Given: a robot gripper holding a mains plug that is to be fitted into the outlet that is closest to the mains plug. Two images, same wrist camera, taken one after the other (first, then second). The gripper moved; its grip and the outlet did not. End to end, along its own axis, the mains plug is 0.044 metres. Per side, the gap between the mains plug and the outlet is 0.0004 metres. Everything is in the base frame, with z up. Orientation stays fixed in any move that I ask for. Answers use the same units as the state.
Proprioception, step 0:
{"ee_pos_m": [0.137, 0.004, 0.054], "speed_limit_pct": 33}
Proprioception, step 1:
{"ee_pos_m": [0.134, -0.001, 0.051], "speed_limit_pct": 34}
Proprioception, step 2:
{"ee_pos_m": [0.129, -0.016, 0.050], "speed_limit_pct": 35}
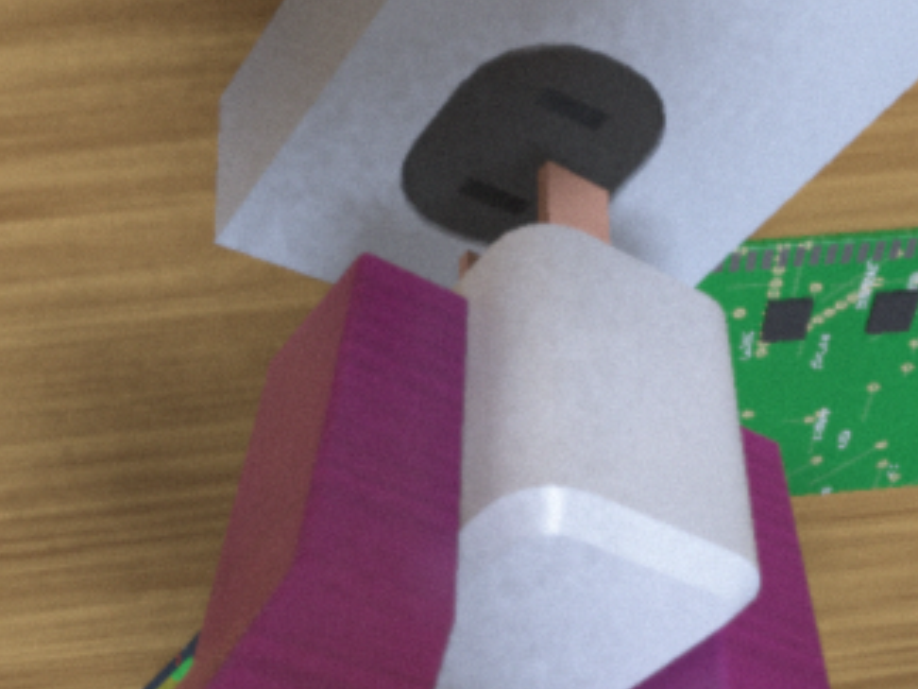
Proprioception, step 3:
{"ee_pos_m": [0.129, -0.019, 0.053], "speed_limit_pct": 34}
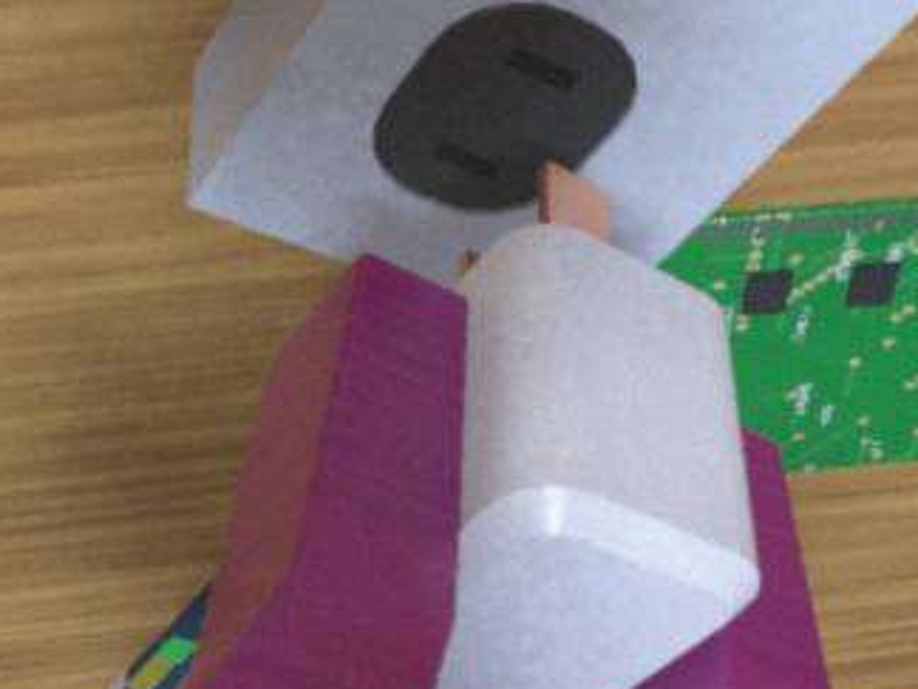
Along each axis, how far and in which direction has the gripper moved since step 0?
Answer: [-0.008, -0.023, -0.001]
